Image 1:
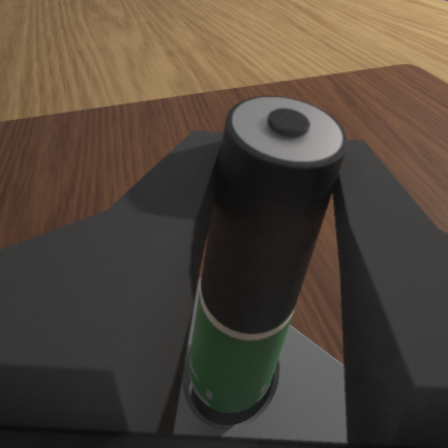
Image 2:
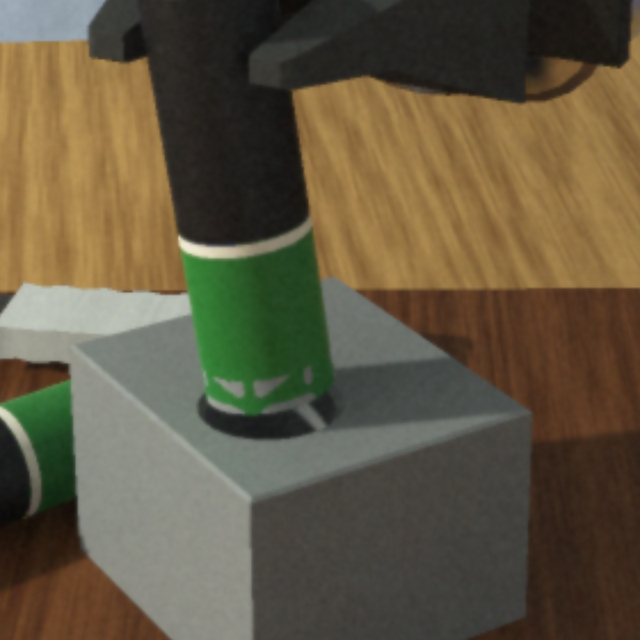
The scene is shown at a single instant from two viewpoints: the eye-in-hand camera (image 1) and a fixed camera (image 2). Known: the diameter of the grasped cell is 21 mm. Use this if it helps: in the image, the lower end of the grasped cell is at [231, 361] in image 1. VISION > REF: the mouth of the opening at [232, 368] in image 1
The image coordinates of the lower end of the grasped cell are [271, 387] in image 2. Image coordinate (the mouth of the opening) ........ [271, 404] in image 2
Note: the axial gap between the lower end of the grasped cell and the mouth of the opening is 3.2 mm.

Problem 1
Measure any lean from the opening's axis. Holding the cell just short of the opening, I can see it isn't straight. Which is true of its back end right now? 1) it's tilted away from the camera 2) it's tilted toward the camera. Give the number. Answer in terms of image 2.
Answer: 1
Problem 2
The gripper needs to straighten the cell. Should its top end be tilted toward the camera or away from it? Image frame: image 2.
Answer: toward
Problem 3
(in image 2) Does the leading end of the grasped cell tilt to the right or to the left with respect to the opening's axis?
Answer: Right
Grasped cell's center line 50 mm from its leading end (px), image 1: [267, 212]
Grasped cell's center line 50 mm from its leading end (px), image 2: [224, 99]
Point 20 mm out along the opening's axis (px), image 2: [269, 294]
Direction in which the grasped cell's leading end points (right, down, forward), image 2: [0.08, 0.93, 0.37]
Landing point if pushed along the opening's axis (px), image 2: [271, 404]
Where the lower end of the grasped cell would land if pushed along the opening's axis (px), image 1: [232, 368]
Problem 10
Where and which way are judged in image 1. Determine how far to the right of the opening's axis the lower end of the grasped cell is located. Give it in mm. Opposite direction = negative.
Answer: 0.0
